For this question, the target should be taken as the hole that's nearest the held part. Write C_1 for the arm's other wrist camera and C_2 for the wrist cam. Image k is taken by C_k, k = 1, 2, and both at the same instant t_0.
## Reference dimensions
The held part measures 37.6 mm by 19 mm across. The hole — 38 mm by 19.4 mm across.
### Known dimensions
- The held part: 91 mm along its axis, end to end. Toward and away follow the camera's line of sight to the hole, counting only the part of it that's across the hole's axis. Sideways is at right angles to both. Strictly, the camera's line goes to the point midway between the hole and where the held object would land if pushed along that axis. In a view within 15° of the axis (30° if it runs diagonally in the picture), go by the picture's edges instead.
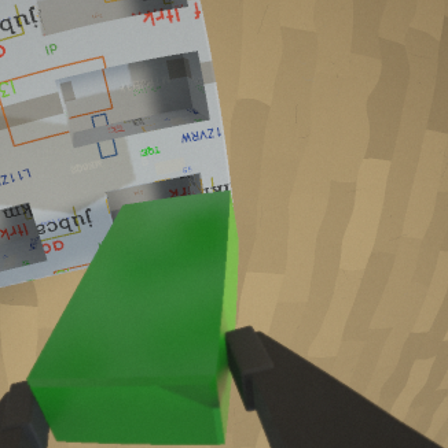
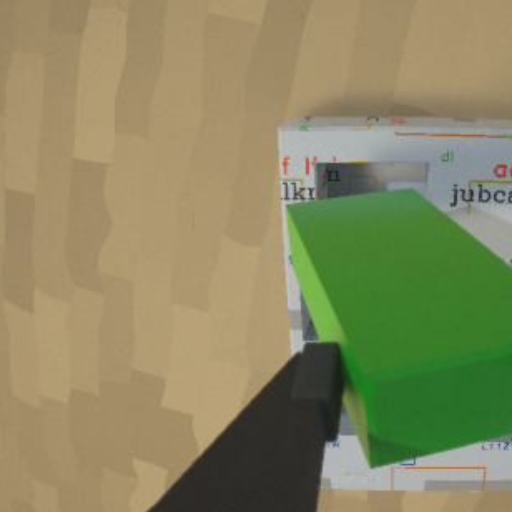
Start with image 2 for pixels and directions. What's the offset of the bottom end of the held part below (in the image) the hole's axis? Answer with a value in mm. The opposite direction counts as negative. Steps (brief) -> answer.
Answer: Leading end at (351, 225), hole at (372, 191)
Gap along the axis ≈ 27.2 mm
Pushed straight in, it lands at (357, 201)
Its miss has a component of 10.6 px toward the bottom of the picture
Scale that way ≈ 2.86 px/mm
Offset = 10.6 / 2.86 = 3.7 mm
Final answer: 3.7

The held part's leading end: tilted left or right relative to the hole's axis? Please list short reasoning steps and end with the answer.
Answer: Leading end at (351, 225)
50 mm back along its center line: (403, 295)
If it were straight, that would be at (332, 294)
The difference has a component of 70.7 px right
At about 4.61 px/mm, that's 70.7 / 4.61 = 15.3 mm
Its tail end leans asin(15.3 / 50) = 18° that way, so its leading end points left
Final answer: Left

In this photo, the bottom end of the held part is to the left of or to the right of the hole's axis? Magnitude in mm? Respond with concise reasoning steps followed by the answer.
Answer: Leading end at (351, 225), hole at (372, 191)
Gap along the axis ≈ 27.2 mm
Pushed straight in, it lands at (357, 201)
Its miss has a component of 14.7 px left
Scale that way ≈ 2.96 px/mm
Offset = 14.7 / 2.96 = 5.0 mm
Final answer: Left, 5.0 mm

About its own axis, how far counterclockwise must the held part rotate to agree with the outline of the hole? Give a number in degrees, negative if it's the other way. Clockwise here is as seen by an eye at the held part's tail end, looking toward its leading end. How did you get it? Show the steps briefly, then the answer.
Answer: Across its leading end, its midline runs from (292, 234) to (407, 217)
Matched to the hole, that would run from (292, 231) to (408, 220)
So it's rolled about 3° counterclockwise
Final answer: -3
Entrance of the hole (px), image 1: (157, 205)
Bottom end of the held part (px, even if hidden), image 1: (181, 220)
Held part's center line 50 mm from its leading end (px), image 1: (159, 300)
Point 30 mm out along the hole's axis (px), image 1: (170, 236)
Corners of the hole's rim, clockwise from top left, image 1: (105, 193), (199, 173), (205, 217), (115, 236)
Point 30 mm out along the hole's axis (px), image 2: (367, 216)
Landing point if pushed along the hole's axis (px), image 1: (167, 194)

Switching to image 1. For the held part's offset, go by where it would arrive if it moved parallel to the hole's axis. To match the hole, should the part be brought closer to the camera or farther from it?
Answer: Farther

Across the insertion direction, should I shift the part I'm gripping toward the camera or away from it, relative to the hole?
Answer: I should shift it away from the camera.

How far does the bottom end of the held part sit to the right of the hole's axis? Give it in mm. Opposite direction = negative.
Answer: 5.7

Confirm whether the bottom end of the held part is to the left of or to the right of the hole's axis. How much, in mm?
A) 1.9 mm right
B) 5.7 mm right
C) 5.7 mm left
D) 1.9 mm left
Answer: B
